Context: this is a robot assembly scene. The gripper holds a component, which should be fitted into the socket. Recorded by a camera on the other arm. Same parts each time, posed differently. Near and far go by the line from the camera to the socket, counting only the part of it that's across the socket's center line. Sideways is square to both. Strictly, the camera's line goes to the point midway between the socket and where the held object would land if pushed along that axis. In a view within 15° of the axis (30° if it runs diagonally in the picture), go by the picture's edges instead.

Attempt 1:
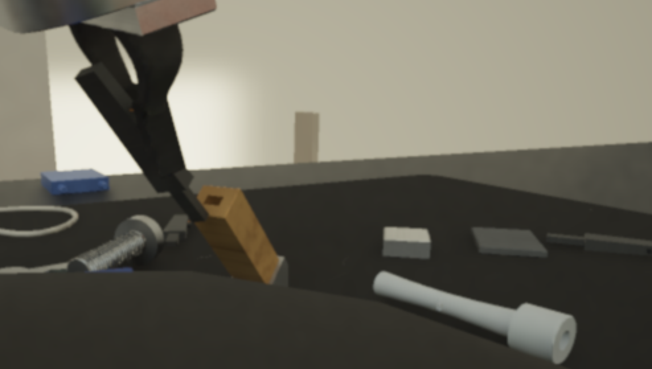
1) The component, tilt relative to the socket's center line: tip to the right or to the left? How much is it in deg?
Right, 3°
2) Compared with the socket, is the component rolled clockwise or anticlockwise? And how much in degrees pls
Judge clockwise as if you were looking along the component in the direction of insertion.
Anticlockwise, 4°
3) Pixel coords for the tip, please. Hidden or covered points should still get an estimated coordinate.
(201, 218)

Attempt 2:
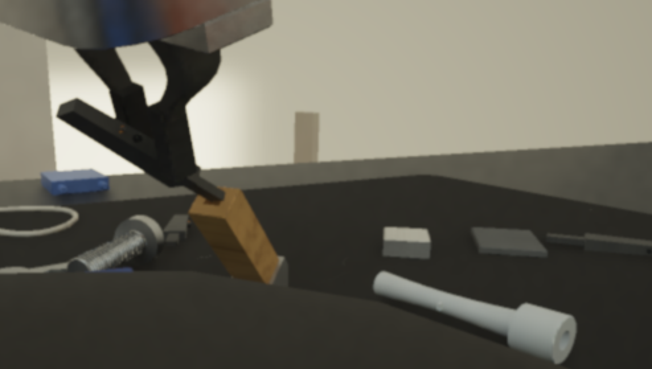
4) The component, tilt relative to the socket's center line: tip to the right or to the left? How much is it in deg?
Right, 21°
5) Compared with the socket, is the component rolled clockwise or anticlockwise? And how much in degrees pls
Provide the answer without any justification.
Anticlockwise, 4°
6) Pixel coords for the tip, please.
(218, 197)

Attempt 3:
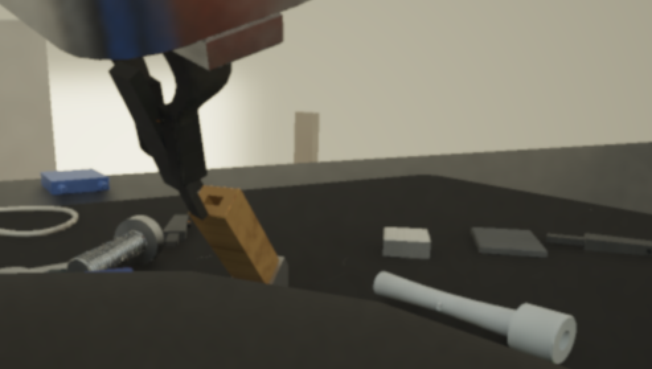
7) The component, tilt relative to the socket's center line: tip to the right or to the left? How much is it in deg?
Left, 4°
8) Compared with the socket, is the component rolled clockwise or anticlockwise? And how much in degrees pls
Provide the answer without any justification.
Clockwise, 17°
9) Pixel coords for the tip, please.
(199, 214)

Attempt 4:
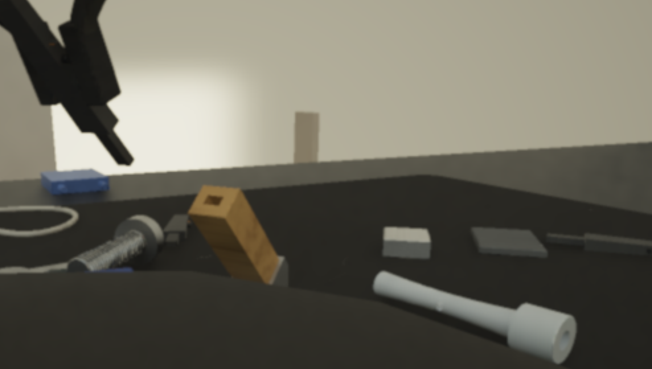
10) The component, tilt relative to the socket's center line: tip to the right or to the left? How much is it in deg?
0°
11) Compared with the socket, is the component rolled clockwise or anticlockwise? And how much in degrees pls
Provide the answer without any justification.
0°
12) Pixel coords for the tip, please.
(126, 162)

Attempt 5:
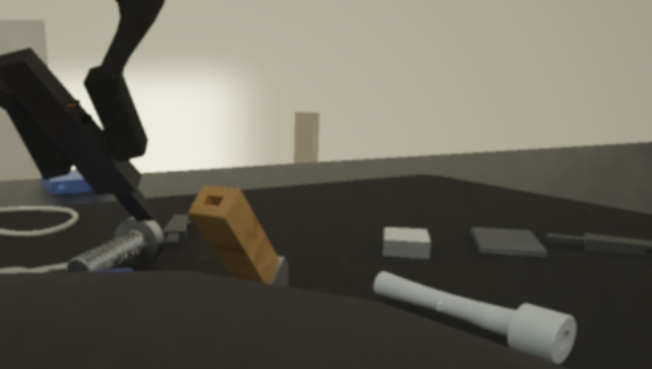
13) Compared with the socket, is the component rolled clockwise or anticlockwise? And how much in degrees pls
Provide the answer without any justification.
Anticlockwise, 13°
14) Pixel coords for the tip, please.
(147, 217)

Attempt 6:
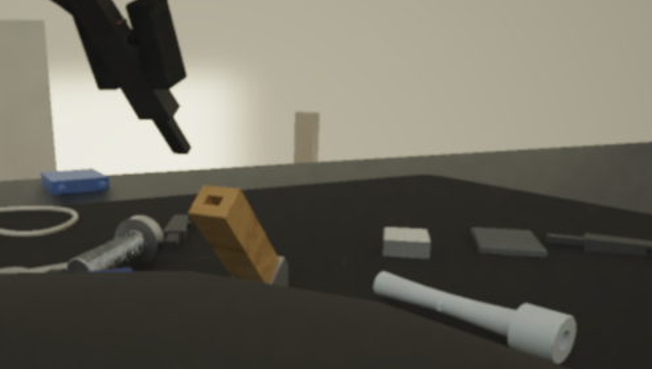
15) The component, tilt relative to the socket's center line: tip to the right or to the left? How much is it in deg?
0°
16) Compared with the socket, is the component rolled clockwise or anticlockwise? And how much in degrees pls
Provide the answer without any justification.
0°
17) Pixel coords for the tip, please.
(182, 151)

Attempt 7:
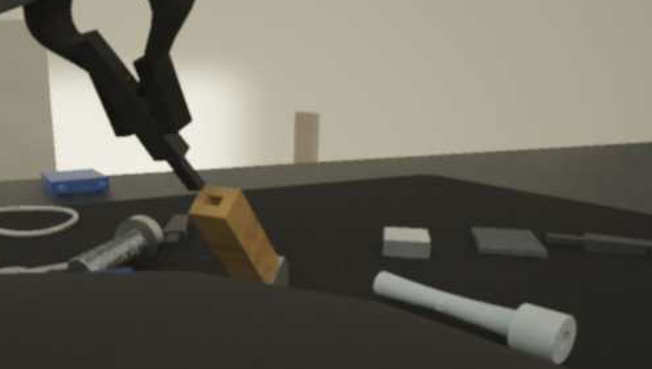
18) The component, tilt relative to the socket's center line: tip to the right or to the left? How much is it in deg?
Right, 4°
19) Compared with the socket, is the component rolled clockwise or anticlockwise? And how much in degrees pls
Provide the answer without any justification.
0°
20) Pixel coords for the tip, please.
(197, 187)

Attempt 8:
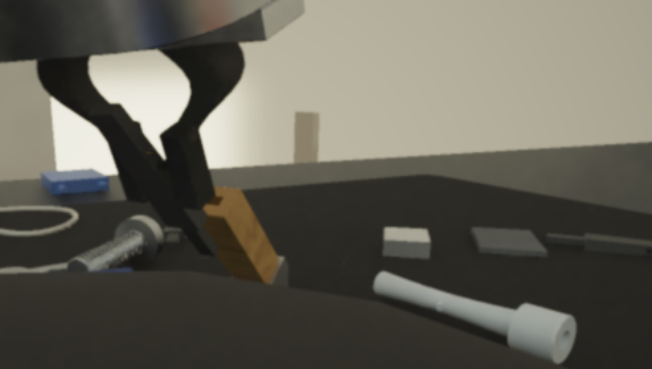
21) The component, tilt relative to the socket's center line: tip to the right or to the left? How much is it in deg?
Right, 1°
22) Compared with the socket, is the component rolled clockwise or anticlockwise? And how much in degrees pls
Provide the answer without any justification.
0°
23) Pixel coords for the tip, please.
(210, 251)
